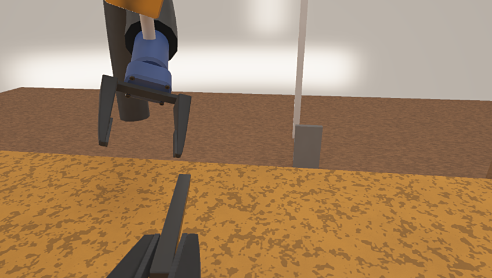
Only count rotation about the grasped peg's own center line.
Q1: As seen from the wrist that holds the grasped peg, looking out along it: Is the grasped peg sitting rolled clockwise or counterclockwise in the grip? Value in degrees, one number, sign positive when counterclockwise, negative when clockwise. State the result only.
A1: -8

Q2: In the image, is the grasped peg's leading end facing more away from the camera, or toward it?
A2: Away
